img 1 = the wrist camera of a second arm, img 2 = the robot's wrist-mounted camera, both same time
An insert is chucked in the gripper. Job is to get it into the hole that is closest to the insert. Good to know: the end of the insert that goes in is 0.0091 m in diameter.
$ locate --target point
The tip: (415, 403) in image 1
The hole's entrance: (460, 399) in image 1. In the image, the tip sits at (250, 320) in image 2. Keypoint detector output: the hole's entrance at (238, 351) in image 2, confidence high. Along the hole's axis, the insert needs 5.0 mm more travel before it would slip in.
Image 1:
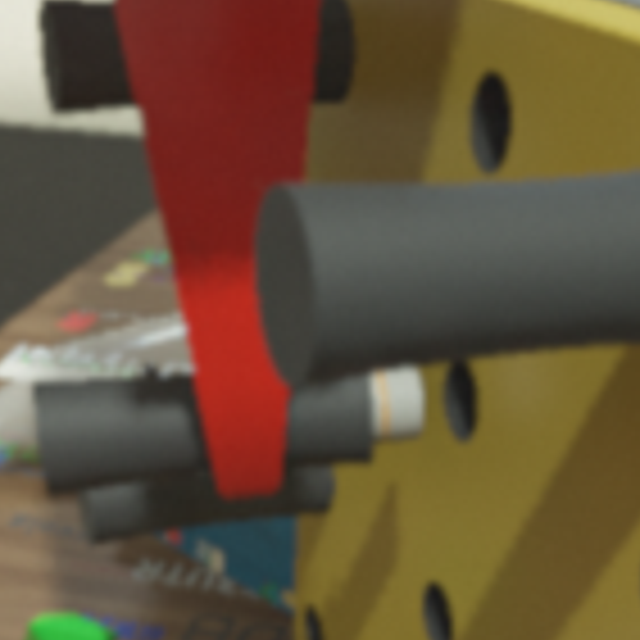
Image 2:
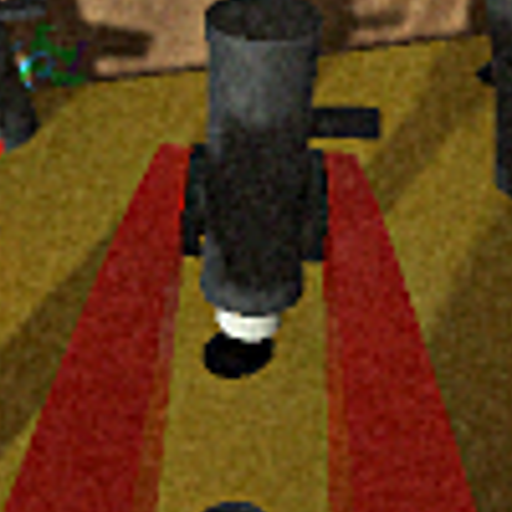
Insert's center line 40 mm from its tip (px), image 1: (93, 434)
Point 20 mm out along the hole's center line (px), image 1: (309, 417)
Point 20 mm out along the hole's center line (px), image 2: (212, 244)
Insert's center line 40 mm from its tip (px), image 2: (262, 62)
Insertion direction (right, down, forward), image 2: [0.13, 0.88, 0.47]
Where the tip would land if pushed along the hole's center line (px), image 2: (256, 344)
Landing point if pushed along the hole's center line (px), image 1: (451, 398)

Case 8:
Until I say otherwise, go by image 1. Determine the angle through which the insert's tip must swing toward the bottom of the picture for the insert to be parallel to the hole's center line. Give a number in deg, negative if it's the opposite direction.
-1.0

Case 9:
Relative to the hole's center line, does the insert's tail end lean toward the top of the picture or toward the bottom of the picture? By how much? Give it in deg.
Up, 1.0°

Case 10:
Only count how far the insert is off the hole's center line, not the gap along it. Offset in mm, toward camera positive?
-2.8 mm

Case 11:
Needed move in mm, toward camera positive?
2.8 mm

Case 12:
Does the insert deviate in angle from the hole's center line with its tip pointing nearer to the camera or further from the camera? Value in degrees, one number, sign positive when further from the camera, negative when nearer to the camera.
-11.8

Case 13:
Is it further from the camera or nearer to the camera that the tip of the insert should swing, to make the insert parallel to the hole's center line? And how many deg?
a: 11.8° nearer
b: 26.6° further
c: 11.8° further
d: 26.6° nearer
c

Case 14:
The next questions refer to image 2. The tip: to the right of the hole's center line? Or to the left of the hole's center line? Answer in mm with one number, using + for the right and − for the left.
2.7
